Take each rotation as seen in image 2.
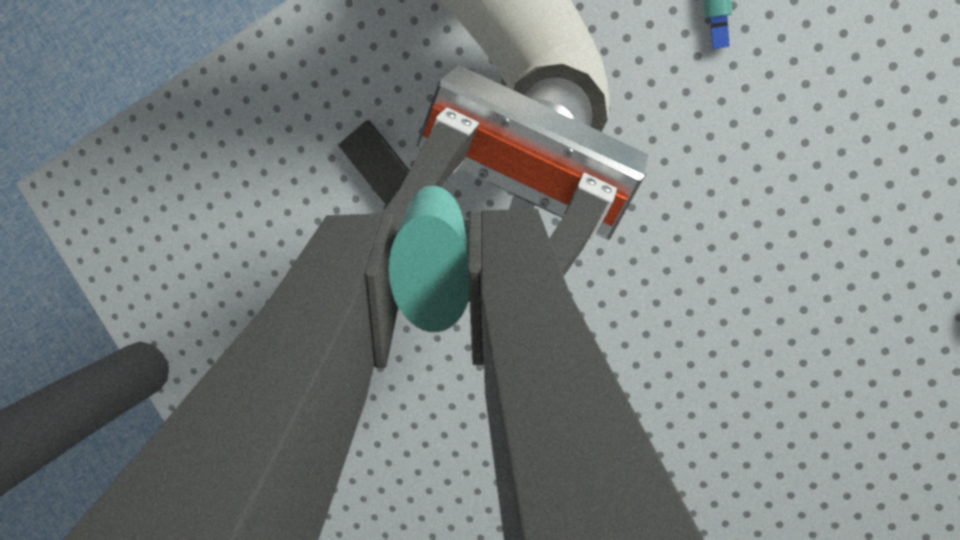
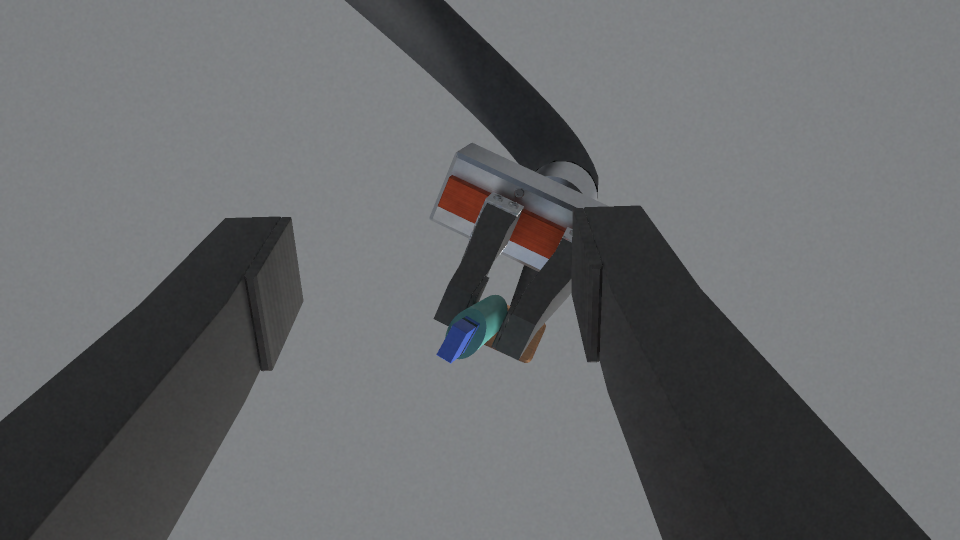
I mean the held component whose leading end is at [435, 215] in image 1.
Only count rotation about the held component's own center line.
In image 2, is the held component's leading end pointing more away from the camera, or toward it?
toward

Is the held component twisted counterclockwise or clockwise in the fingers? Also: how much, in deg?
4° clockwise
